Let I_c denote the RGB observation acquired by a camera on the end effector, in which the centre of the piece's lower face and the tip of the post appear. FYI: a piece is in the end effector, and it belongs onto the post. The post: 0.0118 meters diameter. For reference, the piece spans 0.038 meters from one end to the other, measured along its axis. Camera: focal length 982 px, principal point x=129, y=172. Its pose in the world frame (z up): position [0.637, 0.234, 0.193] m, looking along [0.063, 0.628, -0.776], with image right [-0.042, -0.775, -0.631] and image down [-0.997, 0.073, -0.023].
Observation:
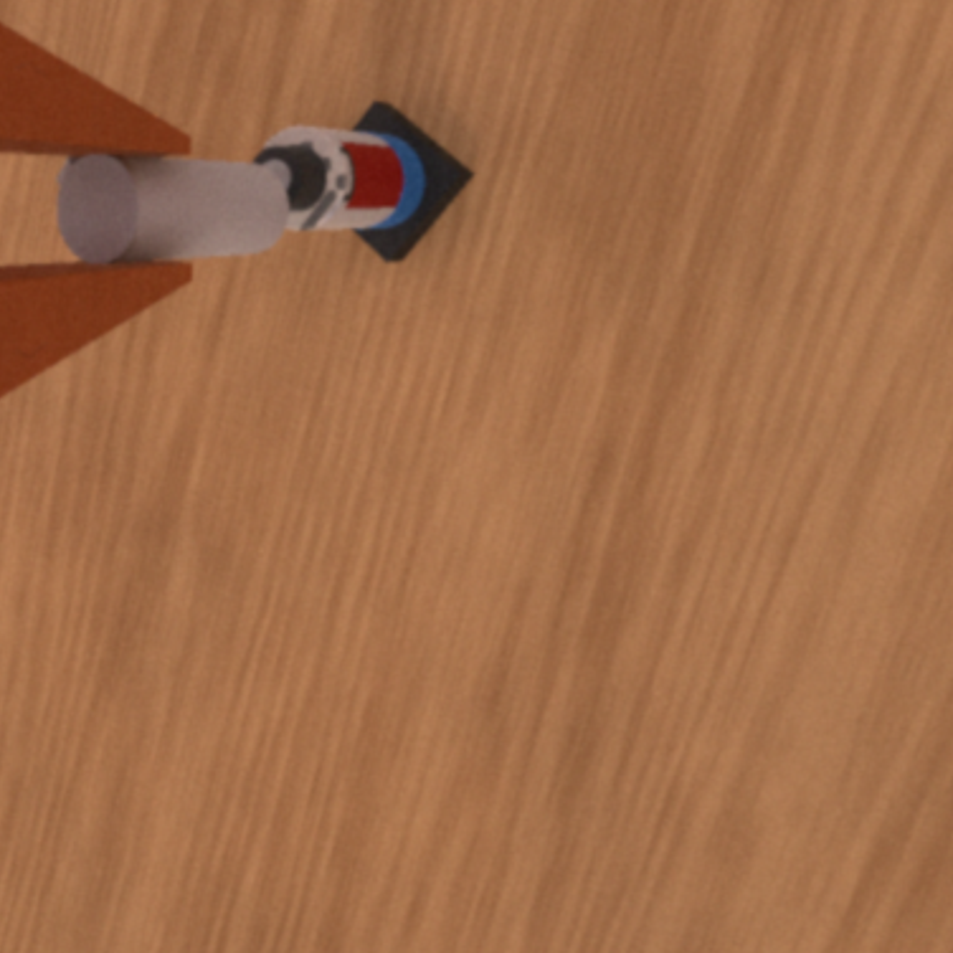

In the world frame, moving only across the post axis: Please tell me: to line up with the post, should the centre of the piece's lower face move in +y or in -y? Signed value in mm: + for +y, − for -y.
-0.6

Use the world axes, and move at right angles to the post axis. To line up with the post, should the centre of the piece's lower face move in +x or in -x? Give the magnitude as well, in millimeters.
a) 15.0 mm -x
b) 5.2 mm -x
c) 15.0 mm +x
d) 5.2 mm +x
d

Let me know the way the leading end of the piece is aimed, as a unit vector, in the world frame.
[-0.01, -0.02, -1.00]

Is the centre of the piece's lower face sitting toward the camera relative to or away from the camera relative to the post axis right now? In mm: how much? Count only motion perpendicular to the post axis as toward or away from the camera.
away, 0.2 mm

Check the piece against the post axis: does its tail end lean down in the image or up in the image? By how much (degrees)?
0°

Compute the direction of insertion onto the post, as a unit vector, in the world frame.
[0.00, 0.00, -1.00]

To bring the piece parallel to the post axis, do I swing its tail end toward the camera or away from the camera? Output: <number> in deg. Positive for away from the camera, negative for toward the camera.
-1

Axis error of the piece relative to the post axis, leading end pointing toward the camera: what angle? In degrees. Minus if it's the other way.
1

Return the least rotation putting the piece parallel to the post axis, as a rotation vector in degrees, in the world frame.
[1, 0, 0]
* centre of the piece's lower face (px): x=250, y=208
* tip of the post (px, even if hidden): x=259, y=176
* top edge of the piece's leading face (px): x=250, y=163
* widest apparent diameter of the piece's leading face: 90 px
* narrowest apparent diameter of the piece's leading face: 76 px
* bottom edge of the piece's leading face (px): x=249, y=253
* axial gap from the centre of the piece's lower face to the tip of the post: 2.5 mm
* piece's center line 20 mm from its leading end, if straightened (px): x=177, y=209
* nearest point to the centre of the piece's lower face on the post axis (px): x=251, y=176
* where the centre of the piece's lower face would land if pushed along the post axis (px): x=258, y=208
